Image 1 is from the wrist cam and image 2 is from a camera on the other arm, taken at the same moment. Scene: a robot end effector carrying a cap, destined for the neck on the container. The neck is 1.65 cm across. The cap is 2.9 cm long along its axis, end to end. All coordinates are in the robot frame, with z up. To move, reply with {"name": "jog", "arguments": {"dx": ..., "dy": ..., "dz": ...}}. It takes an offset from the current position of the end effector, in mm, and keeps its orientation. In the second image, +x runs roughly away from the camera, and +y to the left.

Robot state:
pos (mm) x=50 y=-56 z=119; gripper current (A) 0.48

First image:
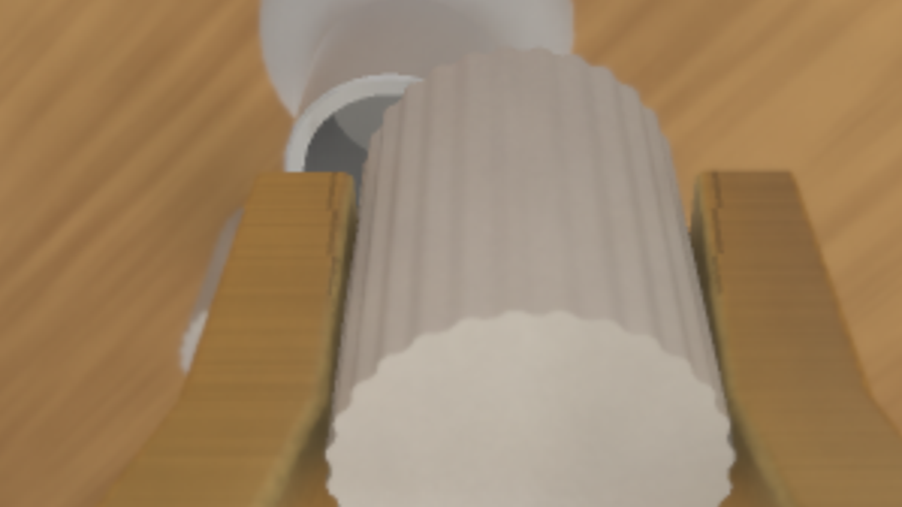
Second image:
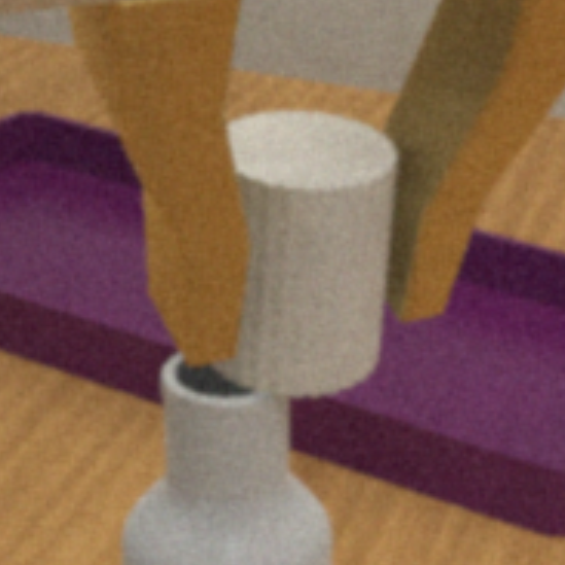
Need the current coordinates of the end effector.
x=50 y=-56 z=119
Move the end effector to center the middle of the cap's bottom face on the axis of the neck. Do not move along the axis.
{"name": "jog", "arguments": {"dx": -5, "dy": 8, "dz": 0}}
